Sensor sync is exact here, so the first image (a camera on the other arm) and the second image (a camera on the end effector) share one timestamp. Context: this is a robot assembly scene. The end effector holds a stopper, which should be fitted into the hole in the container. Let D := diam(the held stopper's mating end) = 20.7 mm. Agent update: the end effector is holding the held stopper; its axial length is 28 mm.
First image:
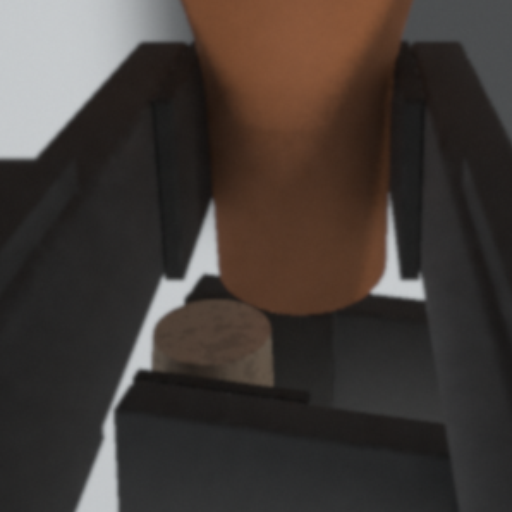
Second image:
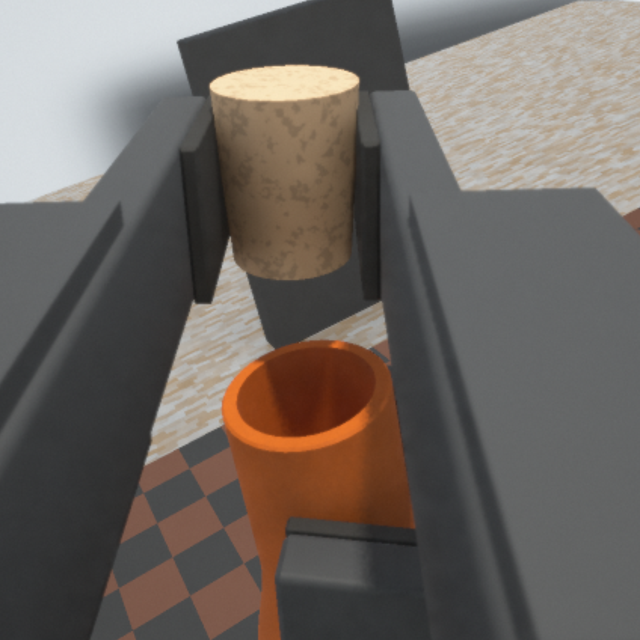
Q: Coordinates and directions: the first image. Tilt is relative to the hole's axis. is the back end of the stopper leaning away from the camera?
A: no

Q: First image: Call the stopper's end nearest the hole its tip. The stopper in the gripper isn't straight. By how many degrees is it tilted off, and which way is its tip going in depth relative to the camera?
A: 7°, tip away from the camera

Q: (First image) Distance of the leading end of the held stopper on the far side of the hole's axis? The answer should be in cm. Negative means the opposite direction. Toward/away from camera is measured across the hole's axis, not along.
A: 0.4

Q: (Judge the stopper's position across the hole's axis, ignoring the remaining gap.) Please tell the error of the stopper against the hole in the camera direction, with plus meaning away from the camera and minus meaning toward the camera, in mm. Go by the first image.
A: +4 mm

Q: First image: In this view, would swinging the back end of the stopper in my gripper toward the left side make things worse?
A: Yes

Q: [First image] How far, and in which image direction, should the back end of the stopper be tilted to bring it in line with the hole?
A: 3° to the right
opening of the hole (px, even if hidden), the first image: [302, 261]
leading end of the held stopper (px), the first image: [212, 330]
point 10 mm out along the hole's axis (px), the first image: [303, 314]
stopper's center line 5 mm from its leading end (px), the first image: [212, 356]
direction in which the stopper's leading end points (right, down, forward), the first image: [0.04, -0.95, -0.31]
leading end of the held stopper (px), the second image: [292, 251]
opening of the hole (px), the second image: [305, 388]
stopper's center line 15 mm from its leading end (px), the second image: [288, 164]
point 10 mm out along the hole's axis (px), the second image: [293, 331]
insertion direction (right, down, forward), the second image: [0.17, 0.92, 0.36]
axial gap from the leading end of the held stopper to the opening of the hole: 1.5 cm
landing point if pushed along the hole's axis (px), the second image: [308, 331]
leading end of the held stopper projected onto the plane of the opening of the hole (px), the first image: [206, 252]
